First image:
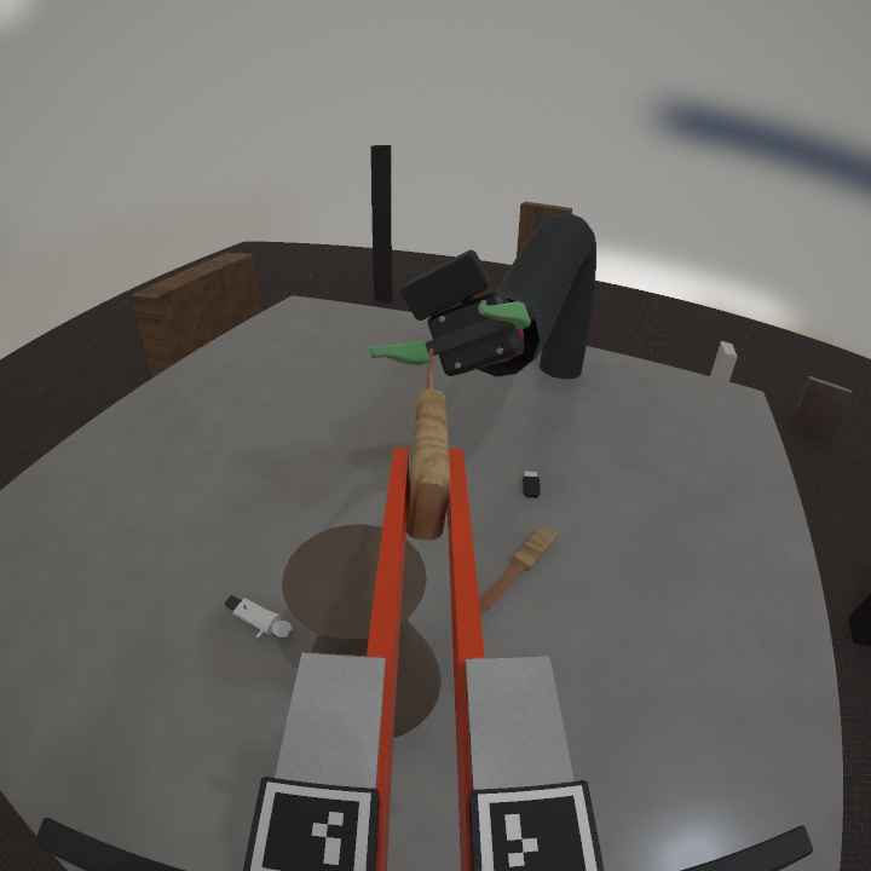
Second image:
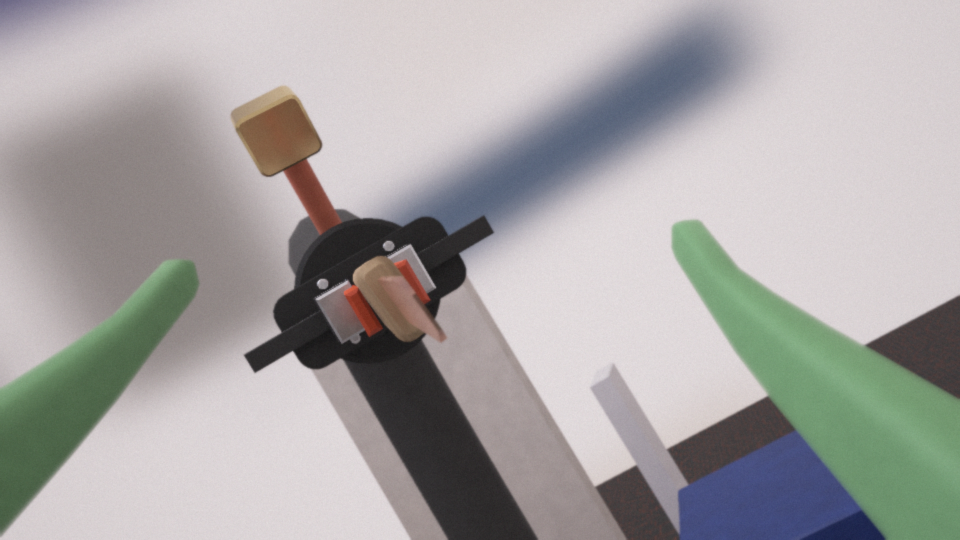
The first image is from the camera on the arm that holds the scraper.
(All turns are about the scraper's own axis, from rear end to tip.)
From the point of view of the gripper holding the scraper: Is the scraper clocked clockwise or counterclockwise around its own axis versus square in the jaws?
Clockwise

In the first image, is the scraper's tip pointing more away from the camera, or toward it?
Away

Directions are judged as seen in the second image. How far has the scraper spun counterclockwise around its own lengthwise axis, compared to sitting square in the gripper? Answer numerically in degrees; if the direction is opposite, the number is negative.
5.8

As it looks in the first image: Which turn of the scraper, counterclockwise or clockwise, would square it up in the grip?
Counterclockwise
